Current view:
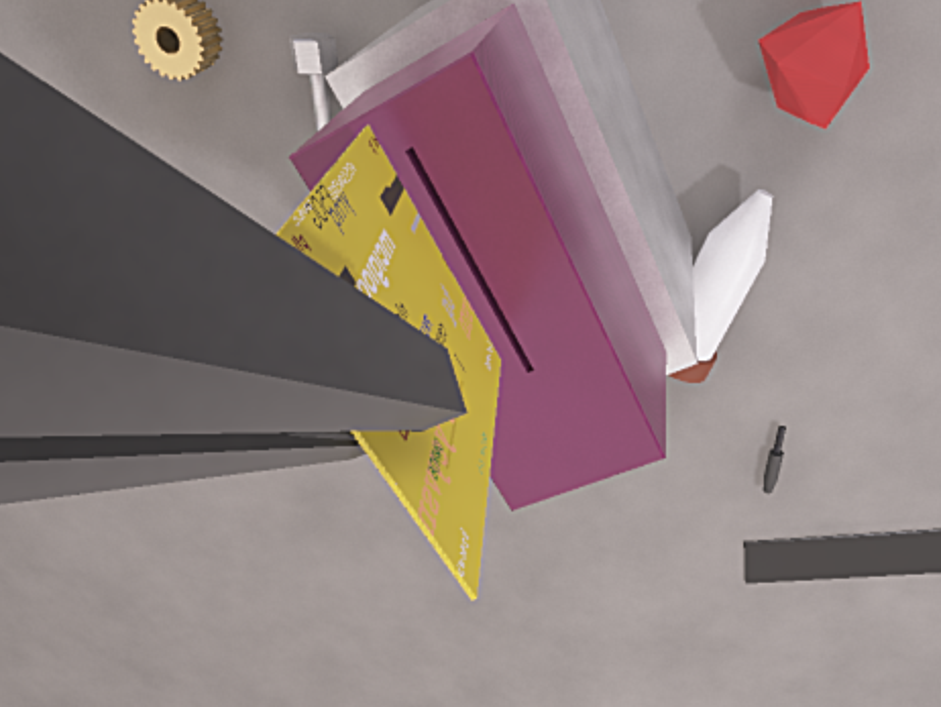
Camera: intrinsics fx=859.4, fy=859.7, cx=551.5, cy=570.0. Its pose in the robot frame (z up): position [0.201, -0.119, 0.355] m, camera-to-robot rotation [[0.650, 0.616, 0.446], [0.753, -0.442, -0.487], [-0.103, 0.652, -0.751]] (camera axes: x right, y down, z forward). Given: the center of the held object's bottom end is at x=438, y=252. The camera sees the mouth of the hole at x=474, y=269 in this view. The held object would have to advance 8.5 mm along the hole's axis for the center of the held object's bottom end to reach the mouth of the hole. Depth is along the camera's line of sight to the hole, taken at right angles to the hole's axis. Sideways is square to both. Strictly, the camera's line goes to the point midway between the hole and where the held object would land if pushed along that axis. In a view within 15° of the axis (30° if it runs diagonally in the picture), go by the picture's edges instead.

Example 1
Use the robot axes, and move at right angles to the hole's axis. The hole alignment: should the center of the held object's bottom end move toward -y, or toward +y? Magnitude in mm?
0.1 mm +y
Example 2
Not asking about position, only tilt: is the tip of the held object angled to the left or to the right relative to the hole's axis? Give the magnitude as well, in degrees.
3.7° left
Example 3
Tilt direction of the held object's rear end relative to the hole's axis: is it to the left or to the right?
right
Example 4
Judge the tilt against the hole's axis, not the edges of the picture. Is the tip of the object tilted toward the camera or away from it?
away
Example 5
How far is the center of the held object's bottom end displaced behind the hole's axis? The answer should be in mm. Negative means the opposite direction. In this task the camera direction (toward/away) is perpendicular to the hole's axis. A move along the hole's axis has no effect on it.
-3.0
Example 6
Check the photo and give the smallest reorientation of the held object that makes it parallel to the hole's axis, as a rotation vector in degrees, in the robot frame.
[7, -1, 0]
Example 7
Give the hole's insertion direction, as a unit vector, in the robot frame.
[0.00, 0.00, -1.00]
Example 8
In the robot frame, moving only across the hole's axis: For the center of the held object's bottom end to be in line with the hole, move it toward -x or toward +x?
+x
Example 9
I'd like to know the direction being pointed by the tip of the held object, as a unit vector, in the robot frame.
[-0.02, -0.12, -0.99]
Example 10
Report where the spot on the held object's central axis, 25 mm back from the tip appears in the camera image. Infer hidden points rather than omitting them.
x=425, y=294
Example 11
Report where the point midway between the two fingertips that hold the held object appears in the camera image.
x=403, y=406
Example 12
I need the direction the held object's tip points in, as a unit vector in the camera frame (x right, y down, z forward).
[0.00, -0.61, 0.79]
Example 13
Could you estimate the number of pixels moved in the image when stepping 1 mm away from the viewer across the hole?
4.2
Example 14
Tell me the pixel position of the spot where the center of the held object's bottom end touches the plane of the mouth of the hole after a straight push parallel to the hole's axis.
x=446, y=238
